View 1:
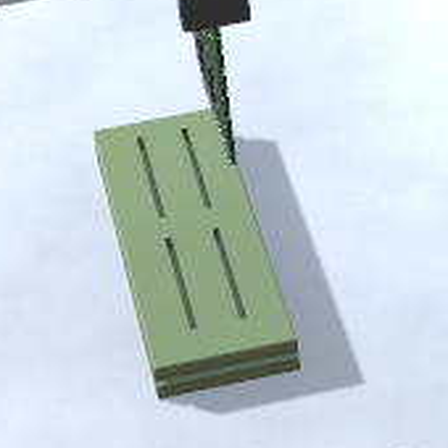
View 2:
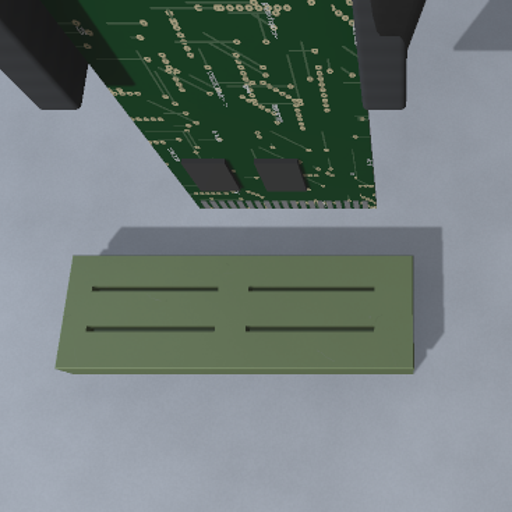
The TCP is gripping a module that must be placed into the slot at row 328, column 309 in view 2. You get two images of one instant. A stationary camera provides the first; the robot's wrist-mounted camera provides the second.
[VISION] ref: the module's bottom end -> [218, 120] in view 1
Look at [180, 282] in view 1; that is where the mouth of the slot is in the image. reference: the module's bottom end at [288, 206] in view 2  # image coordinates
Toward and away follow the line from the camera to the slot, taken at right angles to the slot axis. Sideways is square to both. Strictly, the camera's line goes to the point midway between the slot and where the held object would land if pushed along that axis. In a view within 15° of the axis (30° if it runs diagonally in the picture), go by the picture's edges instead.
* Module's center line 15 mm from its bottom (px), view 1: [212, 73]
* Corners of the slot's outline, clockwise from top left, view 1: [164, 238], [171, 237], [197, 328], [190, 329]
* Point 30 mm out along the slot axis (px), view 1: [168, 194]
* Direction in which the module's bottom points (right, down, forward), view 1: [0.08, 0.85, 0.52]
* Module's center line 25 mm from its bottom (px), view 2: [261, 142]
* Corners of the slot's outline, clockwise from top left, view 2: [245, 325], [374, 325], [374, 331], [245, 331]
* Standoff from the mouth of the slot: 52 mm
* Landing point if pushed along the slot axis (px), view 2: [321, 282]
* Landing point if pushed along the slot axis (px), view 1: [238, 277]
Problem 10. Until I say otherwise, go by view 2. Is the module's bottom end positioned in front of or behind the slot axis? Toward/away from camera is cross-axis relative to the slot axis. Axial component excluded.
Behind
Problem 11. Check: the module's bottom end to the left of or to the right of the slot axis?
Right
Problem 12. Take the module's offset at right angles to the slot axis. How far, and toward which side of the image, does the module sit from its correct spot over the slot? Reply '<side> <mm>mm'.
right 10mm
